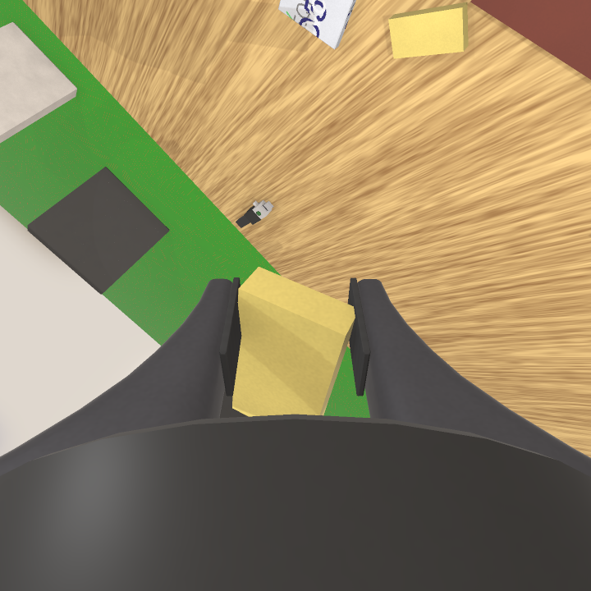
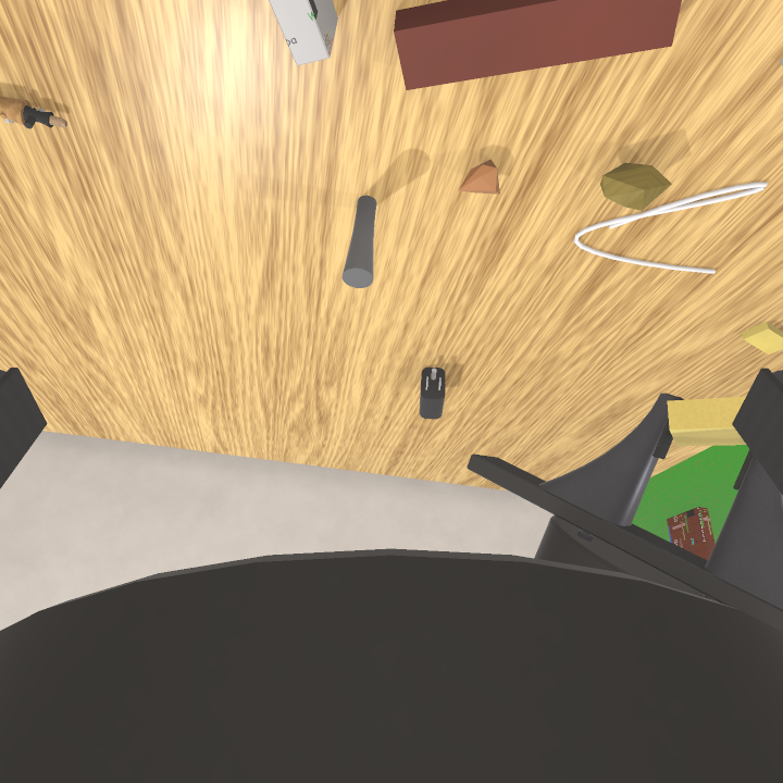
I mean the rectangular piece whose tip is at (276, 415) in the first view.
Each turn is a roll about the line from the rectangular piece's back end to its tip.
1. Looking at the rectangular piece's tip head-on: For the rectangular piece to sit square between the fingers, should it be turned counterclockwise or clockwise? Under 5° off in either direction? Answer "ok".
clockwise
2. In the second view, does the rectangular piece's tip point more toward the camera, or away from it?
toward
